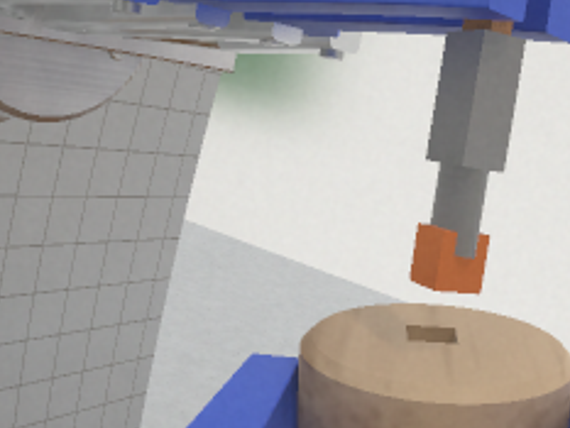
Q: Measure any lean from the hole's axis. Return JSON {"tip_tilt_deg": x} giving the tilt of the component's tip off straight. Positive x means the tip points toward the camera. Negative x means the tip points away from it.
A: {"tip_tilt_deg": 7}
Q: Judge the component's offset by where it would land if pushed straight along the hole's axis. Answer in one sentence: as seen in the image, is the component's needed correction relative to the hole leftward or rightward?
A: Its needed correction is leftward.
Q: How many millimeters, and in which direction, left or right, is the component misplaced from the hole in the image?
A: 1.2 mm, right
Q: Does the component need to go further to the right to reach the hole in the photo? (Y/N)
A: N
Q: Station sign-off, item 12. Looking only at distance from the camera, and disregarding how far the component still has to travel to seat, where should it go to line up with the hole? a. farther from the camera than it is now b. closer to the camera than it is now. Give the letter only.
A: a
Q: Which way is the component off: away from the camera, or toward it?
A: toward
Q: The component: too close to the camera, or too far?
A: Too close
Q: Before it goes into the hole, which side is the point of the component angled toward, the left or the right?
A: It's angled toward the left.
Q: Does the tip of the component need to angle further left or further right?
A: Further right
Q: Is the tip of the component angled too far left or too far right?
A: Too far left
